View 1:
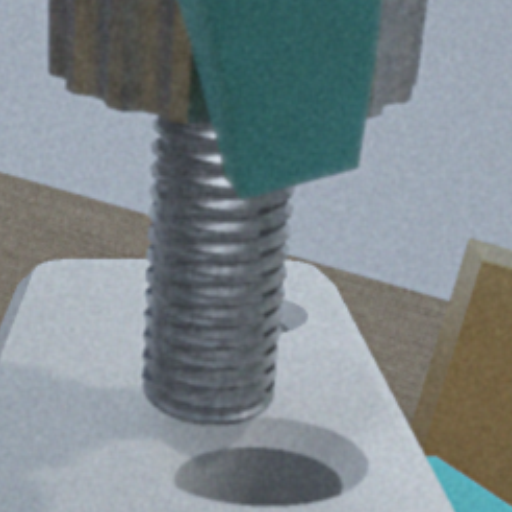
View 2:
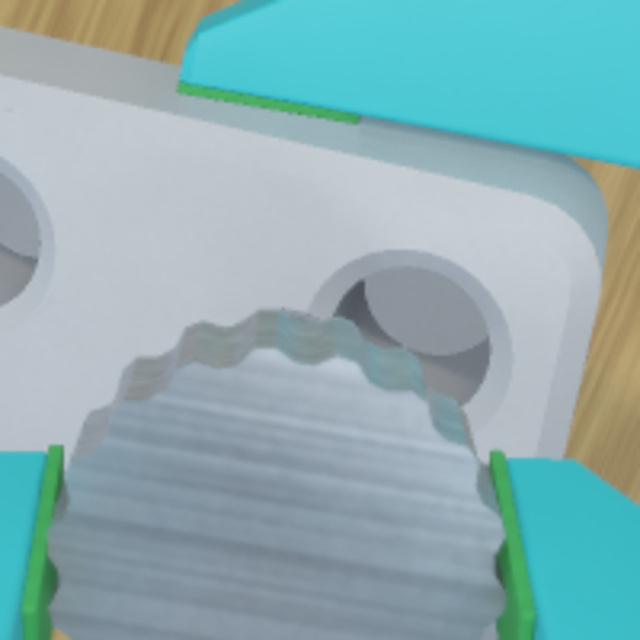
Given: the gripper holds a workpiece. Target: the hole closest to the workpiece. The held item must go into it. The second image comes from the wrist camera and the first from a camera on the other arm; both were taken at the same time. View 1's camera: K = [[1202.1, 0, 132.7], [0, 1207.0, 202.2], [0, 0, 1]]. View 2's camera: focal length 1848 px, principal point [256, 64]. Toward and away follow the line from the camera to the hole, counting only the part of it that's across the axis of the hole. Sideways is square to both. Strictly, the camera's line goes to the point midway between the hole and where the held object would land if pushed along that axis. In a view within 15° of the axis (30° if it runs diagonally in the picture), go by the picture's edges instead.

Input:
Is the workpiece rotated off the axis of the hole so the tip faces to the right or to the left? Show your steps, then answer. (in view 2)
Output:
Tip at [282, 375]
30 mm back along its center line: [277, 521]
If it were straight, that would be at [191, 519]
The difference has a component of 76.0 px to the right
At about 15.12 px/mm, that's 76.0 / 15.12 = 5.0 mm
Its tail end leans asin(5.0 / 30) = 10° that way, so its tip points to the left
Answer: left
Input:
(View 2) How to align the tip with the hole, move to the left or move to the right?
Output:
right
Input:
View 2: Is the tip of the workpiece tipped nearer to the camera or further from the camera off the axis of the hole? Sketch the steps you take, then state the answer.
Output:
Tip at [282, 375]
30 mm back along its center line: [277, 521]
If it were straight, that would be at [191, 519]
The difference has a component of 37.8 px nearer to the camera
At about 13.77 px/mm, that's 37.8 / 13.77 = 2.7 mm
Its tail end leans asin(2.7 / 30) = 5° that way, so its tip points further from the camera
Answer: further
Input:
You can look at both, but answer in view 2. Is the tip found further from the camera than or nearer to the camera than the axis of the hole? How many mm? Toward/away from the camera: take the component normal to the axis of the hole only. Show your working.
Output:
View 2: tip at [282, 375], hole at [405, 352]
View 1: tip at [207, 391], hole at [258, 457]
Let g be the gap along the axis, d the offset away from view 2's camera, and s the offset to the right in view 2
s ≈ -7.9 mm
In view 2 it looks 5.9 mm out along the axis: 0.34 g + 0.94 d + 0.07 s = 5.9
In view 1 it looks 5.5 mm out along the axis: 0.92 g + 0.08 d - 0.39 s = 5.5
Solving: g = 2.1 mm, d = 6.1 mm
Answer: further, 6.1 mm
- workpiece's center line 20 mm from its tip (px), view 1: [222, 179]
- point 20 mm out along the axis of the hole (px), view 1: [263, 214]
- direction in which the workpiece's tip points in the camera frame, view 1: [-0.04, 0.92, 0.38]
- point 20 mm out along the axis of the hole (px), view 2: [366, 438]
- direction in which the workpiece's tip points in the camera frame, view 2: [0.03, -0.16, 0.99]
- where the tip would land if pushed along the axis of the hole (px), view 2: [287, 367]
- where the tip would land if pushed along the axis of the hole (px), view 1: [207, 413]
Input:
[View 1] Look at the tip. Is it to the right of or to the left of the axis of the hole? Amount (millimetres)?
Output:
left, 4.3 mm
